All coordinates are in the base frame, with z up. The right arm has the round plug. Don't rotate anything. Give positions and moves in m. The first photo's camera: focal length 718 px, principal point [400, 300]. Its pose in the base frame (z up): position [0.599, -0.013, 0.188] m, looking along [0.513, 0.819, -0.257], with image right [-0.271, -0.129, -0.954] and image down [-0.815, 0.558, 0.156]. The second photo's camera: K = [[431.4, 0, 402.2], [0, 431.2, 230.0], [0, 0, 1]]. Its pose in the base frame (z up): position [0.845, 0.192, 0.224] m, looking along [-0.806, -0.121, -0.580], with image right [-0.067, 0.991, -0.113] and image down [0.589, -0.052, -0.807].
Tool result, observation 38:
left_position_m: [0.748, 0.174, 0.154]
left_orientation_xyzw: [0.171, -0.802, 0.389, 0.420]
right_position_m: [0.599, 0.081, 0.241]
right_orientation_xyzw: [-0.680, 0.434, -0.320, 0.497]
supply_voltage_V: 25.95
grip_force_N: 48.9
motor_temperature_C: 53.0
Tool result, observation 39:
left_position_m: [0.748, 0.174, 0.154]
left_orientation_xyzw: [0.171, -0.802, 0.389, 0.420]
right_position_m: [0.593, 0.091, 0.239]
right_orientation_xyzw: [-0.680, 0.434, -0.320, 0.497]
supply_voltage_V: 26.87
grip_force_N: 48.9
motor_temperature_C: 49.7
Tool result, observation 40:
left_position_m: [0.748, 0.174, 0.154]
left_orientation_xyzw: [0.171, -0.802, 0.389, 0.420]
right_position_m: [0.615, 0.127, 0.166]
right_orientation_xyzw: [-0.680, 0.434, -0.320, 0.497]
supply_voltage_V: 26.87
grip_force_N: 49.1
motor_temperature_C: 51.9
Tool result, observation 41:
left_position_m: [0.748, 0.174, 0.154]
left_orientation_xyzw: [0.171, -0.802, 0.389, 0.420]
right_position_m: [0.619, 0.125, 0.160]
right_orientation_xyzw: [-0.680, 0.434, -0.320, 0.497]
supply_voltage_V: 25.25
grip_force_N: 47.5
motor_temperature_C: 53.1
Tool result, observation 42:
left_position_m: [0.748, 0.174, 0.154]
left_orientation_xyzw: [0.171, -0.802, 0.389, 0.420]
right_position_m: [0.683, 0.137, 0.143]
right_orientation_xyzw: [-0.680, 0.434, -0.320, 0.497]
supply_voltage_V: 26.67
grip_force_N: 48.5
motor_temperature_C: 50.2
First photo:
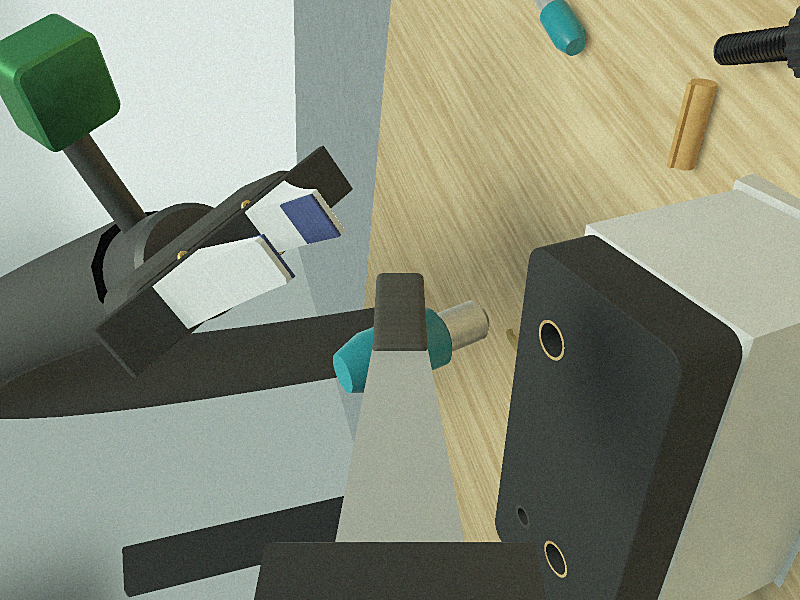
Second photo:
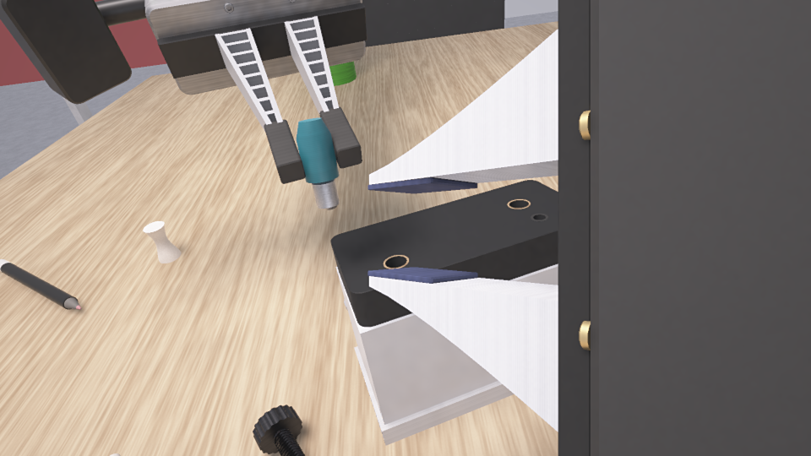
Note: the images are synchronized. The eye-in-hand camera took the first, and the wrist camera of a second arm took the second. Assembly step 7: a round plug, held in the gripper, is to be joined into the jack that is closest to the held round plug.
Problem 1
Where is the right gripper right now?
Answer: [0.683, 0.137, 0.143]

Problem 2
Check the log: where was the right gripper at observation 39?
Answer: [0.593, 0.091, 0.239]

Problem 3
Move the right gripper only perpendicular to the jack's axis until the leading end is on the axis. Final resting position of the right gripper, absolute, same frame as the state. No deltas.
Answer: [0.683, 0.163, 0.144]

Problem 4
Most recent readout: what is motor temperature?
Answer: 50.2 C
